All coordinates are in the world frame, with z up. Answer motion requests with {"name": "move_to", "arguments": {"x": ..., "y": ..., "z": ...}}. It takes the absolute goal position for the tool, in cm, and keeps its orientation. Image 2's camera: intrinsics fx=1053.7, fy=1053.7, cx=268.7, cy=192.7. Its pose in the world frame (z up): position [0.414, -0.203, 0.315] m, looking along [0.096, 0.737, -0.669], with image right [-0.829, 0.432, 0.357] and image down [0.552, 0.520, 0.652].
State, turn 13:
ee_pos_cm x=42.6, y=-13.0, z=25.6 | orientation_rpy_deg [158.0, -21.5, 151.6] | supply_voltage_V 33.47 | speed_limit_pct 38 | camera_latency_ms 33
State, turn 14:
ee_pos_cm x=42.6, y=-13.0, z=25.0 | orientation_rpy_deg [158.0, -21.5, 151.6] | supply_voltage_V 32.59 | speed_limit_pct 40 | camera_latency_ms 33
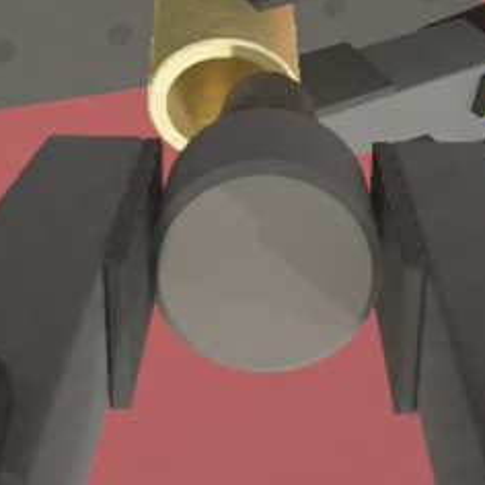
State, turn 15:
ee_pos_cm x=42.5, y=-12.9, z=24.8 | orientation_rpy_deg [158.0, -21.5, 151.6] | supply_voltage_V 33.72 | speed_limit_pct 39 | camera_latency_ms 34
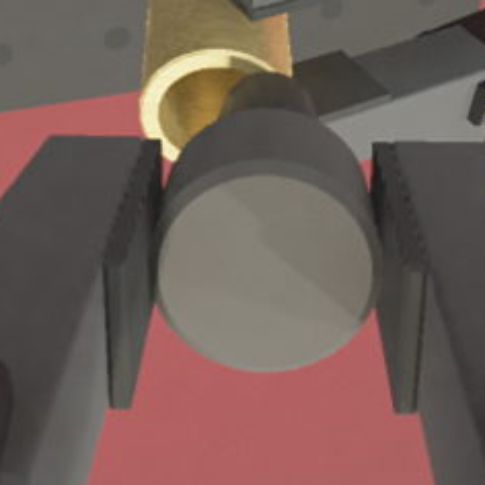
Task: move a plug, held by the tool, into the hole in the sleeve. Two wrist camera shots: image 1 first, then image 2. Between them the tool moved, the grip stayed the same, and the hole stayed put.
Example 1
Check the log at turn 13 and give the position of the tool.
x=42.6, y=-13.0, z=25.6
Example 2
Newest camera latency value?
34 ms
